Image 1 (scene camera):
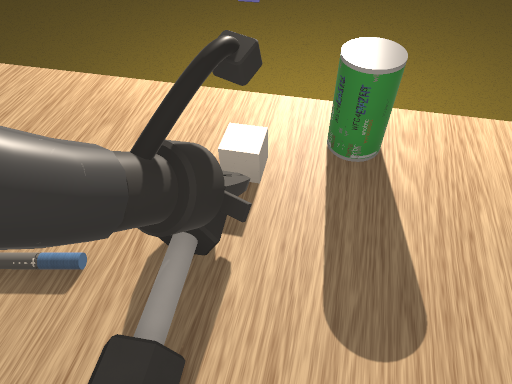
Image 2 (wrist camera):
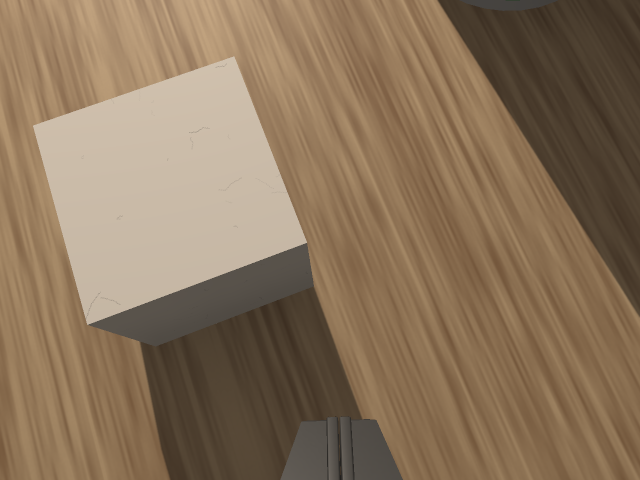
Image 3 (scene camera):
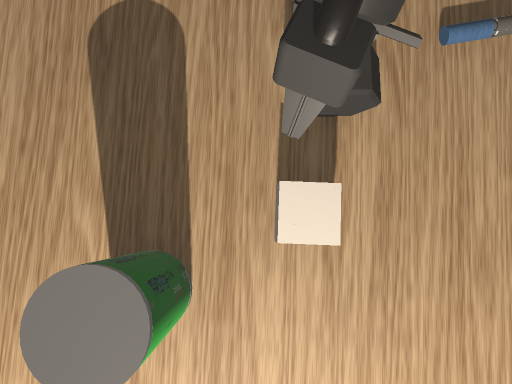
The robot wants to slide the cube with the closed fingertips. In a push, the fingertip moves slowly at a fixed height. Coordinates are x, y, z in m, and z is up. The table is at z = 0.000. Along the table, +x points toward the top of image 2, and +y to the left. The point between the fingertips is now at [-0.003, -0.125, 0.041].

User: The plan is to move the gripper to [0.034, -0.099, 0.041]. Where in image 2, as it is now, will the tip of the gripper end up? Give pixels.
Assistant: [215, 249]

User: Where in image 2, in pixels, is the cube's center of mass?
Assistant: [191, 215]

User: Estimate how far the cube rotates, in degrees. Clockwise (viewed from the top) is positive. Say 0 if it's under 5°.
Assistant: 0
